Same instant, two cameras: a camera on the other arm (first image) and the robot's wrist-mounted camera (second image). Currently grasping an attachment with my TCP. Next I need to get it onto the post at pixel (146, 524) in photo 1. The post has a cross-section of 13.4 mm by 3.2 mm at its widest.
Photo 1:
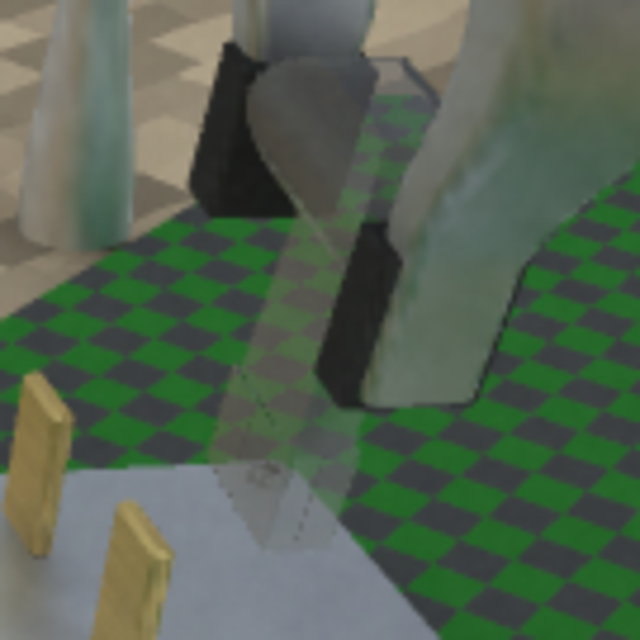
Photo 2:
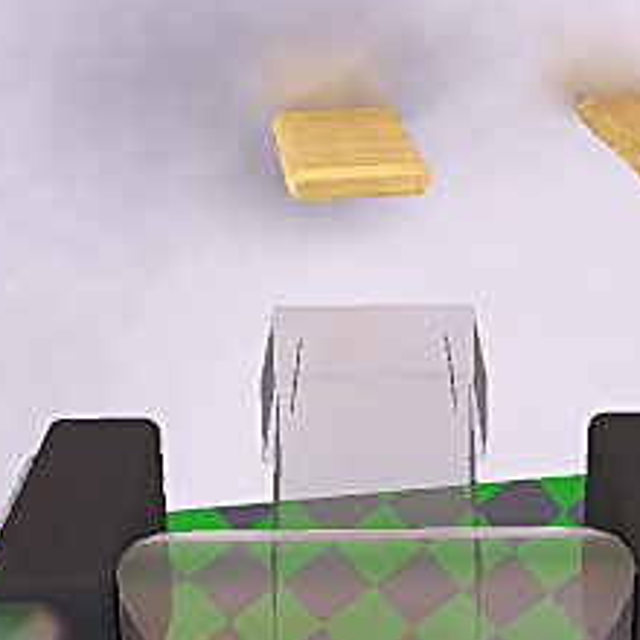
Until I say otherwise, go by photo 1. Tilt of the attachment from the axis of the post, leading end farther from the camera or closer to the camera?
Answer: farther
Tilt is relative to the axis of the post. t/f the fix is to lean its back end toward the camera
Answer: false
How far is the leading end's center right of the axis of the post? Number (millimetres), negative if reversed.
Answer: 13.3
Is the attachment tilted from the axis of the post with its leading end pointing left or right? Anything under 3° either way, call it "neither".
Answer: left
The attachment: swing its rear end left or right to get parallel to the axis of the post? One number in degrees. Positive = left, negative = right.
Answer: 3.7
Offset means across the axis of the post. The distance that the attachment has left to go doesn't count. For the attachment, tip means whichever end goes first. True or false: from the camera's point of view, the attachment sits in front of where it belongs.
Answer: False
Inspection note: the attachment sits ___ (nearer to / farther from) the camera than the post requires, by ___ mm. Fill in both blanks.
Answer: Farther from, 8.3 mm
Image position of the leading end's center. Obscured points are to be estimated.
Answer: [265, 504]
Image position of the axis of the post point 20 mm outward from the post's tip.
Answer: [177, 372]
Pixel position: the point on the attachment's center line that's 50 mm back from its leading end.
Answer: [384, 131]
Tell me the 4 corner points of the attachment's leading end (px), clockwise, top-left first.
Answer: [203, 458], [268, 455], [329, 551], [262, 555]
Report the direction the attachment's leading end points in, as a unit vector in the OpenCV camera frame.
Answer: [-0.14, 0.73, 0.66]
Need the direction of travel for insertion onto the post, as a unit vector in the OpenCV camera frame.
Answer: [-0.11, 0.82, 0.56]
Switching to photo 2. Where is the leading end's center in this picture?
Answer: [373, 345]
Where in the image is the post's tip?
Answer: [361, 185]
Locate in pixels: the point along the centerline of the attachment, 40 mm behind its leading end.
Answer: [376, 618]
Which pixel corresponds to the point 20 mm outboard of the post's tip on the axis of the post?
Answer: [395, 268]
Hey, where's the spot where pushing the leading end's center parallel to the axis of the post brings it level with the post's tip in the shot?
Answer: [371, 339]
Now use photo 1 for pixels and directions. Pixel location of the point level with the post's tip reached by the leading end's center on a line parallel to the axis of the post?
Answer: [263, 514]
